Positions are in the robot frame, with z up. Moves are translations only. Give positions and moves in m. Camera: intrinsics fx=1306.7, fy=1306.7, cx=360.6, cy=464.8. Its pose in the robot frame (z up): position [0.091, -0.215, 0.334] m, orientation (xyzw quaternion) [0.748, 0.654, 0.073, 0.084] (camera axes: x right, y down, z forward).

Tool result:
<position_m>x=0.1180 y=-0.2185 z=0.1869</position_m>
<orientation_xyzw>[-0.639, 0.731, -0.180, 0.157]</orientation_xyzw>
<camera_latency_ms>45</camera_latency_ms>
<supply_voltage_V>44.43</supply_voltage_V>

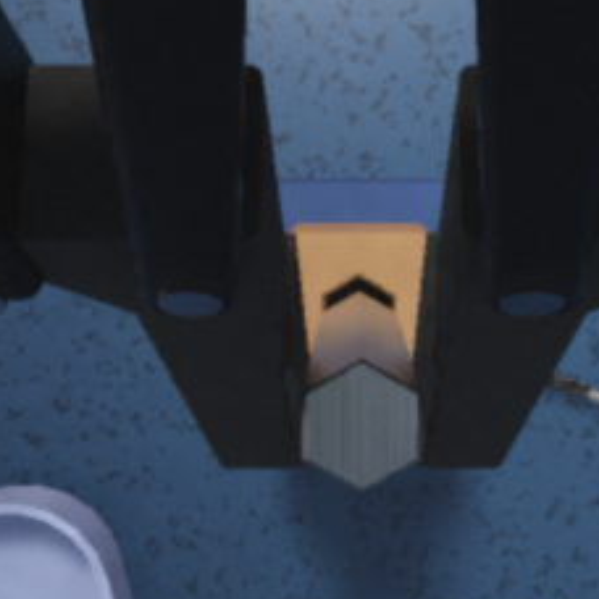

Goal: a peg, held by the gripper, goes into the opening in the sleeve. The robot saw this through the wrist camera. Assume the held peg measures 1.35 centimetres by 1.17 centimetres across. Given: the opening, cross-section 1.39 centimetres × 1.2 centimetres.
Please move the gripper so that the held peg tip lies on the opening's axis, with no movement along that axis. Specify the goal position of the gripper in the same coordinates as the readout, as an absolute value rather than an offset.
x=0.1180 y=-0.2186 z=0.1869
